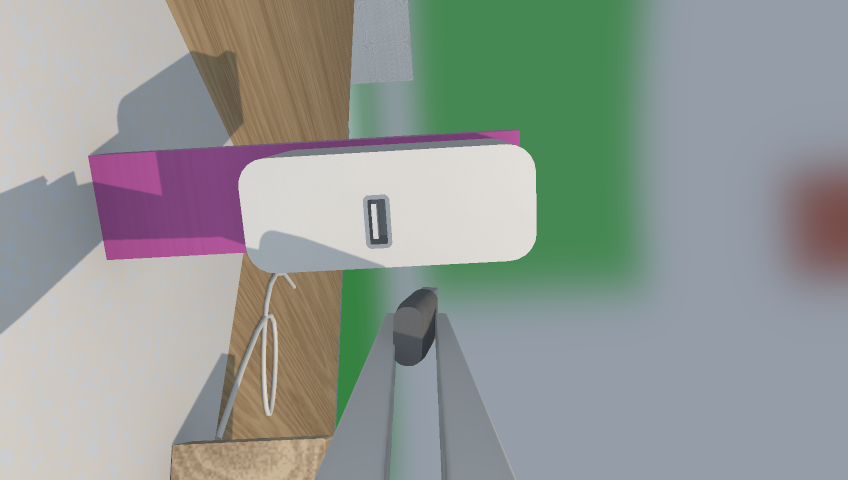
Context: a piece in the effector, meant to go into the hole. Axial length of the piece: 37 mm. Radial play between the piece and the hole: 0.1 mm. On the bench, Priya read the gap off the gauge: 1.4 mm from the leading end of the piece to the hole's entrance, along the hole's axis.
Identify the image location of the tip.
(429, 308)
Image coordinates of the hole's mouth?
(377, 221)
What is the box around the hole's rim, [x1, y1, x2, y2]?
[367, 198, 388, 244]
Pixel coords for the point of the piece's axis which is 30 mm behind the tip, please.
(412, 330)
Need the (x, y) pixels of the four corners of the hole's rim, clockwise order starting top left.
(367, 199), (385, 198), (388, 243), (370, 244)
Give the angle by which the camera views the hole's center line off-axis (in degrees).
12 deg
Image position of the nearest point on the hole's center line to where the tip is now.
(377, 222)
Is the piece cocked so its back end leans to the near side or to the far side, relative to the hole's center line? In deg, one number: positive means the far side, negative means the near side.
-9
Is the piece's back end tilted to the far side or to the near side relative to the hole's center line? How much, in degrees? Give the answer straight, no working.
Near side, 9 deg
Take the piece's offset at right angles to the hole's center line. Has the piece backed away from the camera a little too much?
Yes
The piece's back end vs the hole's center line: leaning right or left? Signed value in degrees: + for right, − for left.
-9
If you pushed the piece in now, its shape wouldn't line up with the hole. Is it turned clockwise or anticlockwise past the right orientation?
It's turned clockwise past it.
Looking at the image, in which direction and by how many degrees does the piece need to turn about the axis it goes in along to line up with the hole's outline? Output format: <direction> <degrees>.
counterclockwise 4
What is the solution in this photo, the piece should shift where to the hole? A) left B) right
A
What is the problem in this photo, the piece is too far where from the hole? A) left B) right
B
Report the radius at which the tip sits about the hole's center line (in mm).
27.8 mm
